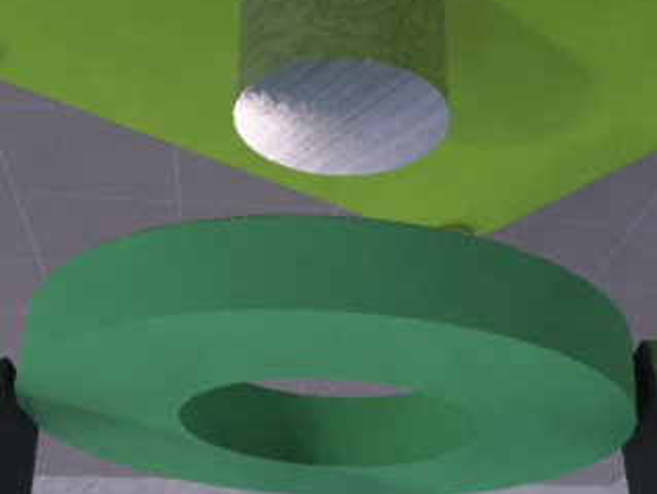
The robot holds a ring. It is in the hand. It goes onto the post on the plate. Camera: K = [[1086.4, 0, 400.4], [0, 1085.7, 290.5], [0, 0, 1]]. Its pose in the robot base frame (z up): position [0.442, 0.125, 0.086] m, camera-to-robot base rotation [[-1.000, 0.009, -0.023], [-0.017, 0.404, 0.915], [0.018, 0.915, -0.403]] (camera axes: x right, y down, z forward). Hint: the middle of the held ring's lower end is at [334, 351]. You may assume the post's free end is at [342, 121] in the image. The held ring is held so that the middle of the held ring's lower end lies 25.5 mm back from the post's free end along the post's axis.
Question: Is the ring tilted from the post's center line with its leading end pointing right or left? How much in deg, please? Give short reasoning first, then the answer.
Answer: Leading end at [334, 351]
10 mm back along its center line: [328, 444]
If it were straight, that would be at [333, 444]
The difference has a component of 4.8 px left
At about 10.03 px/mm, that's 4.8 / 10.03 = 0.5 mm
Its back end leans asin(0.5 / 10) = 3° that way, so its leading end points right
Answer: 3° right
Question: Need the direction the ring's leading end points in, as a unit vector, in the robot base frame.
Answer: [-0.05, 0.00, -1.00]
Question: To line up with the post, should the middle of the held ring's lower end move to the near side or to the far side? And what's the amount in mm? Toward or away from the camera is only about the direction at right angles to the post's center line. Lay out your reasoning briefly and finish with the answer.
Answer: Leading end at [334, 351], post at [342, 121]
Gap along the axis ≈ 25.5 mm
Pushed straight on, it lands at [335, 140]
Its miss has a component of 18.4 px to the far side
Scale that way ≈ 4.82 px/mm
Offset = 18.4 / 4.82 = 3.8 mm
Answer: 3.8 mm to the near side
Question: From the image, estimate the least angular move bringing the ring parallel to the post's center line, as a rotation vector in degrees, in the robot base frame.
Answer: [0, -3, 0]
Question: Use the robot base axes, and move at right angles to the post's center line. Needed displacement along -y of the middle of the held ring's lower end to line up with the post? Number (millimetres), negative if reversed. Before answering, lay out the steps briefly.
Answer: Move right ≈ 0.7 mm, along [-1.00, 0.04, 0.00]
Move to the far side ≈ -3.8 mm, along [0.04, 1.00, 0.00]
y: 0.7 × 0.04 + -3.8 × 1.0 = -3.8 mm
Answer: 3.8
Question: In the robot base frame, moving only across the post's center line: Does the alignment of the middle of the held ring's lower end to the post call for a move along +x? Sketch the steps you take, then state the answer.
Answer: Move right ≈ 0.7 mm, along [-1.00, 0.04, 0.00]
Move to the far side ≈ -3.8 mm, along [0.04, 1.00, 0.00]
x: 0.7 × -1.0 + -3.8 × 0.04 = -0.9 mm
Answer: No
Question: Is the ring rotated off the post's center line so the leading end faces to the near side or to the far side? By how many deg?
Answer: 0°
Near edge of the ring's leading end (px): [333, 214]
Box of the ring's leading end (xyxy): [29, 214, 631, 434]
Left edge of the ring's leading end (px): [39, 337]
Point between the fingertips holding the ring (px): [331, 375]
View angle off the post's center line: 57°
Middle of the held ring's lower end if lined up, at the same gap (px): [341, 337]
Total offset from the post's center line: 3.9 mm
